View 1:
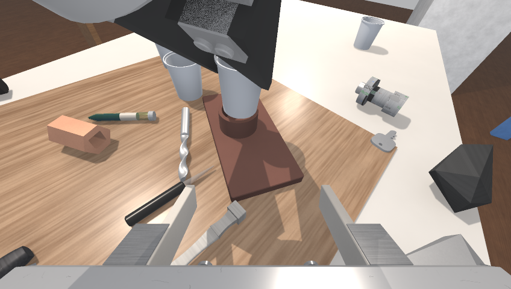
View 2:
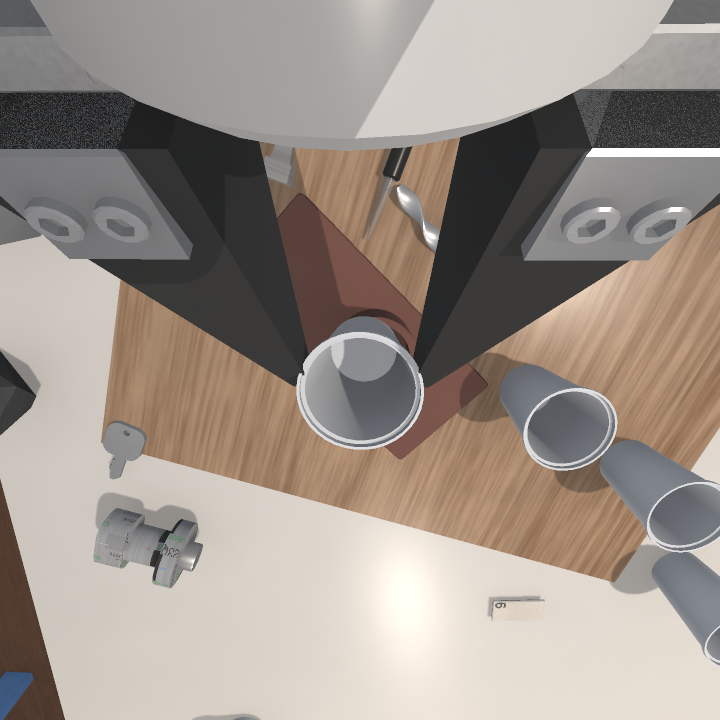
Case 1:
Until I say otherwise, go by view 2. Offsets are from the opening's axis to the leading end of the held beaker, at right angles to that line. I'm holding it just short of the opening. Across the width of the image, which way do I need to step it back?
To the right.

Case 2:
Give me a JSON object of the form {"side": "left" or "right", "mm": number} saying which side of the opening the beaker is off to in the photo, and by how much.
{"side": "left", "mm": 5.3}

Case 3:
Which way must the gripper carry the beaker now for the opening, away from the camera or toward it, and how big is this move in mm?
Away from the camera, 7.1 mm.

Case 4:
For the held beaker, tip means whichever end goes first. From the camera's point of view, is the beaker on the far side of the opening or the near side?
The near side
